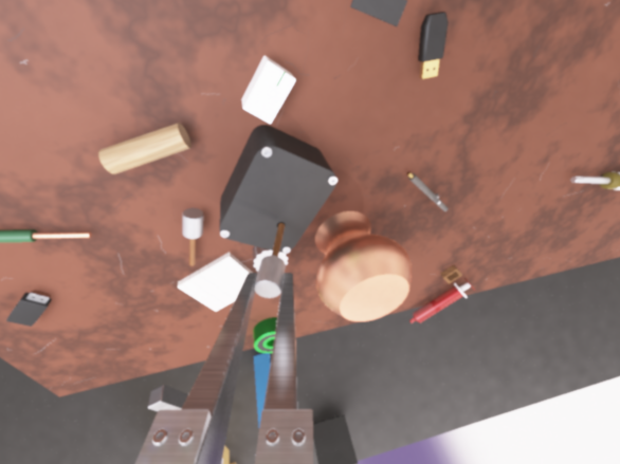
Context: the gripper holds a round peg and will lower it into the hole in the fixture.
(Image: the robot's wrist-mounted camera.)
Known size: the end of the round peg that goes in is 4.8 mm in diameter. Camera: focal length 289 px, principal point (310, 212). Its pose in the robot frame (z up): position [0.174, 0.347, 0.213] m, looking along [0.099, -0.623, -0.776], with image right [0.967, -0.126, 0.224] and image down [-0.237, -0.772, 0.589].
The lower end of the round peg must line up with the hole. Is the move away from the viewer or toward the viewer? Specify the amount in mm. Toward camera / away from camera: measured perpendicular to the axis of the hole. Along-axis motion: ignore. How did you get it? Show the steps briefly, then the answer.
Tip at (281, 225), hole at (280, 225)
Gap along the axis ≈ 5.7 mm
Pushed straight in, it lands at (280, 220)
Its miss has a component of 4.5 px toward the viewer
Scale that way ≈ 1.0 px/mm
Offset = 4.5 / 1.0 = 4.5 mm
Answer: 4.5 mm away
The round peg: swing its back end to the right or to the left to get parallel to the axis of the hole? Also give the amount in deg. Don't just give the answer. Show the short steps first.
Tip at (281, 225)
50 mm back along its center line: (269, 278)
If it were straight, that would be at (293, 275)
The difference has a component of 23.8 px to the left
At about 1.63 px/mm, that's 23.8 / 1.63 = 14.6 mm
Its back end leans asin(14.6 / 50) = 17° that way, so its tip points to the right
Answer: 17° right
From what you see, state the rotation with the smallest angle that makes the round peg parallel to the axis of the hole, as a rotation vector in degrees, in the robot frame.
[1, 17, 0]
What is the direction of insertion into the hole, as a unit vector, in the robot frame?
[0.00, 0.00, -1.00]
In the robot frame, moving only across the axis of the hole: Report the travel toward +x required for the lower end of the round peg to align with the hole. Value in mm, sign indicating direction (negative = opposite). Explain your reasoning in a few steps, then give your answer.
Move to the right ≈ -0.5 mm, along [1.00, -0.01, 0.00]
Move away from the viewer ≈ 4.5 mm, along [-0.01, -1.00, 0.00]
x: -0.5 × 1.0 + 4.5 × -0.01 = -0.5 mm
Answer: -0.5
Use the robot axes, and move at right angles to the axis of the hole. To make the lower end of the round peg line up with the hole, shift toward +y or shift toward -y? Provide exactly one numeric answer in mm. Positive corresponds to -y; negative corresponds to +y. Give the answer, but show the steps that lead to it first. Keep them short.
Move to the right ≈ -0.5 mm, along [1.00, -0.01, 0.00]
Move away from the viewer ≈ 4.5 mm, along [-0.01, -1.00, 0.00]
y: -0.5 × -0.01 + 4.5 × -1.0 = -4.5 mm
Answer: 4.5
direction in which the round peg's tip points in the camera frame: [0.07, -0.62, 0.78]
